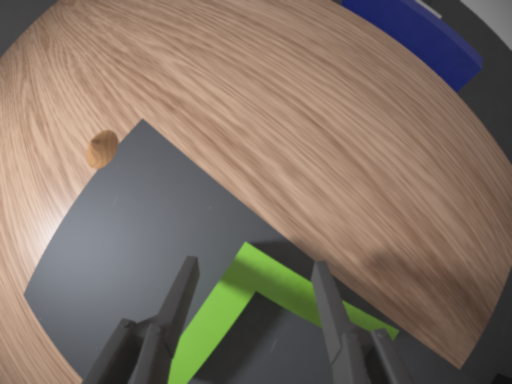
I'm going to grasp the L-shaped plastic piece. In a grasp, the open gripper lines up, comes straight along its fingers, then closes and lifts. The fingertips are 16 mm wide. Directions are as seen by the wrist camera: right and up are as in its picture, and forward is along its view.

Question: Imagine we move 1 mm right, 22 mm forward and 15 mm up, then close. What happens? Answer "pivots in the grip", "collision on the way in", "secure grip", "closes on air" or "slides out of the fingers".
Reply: slides out of the fingers
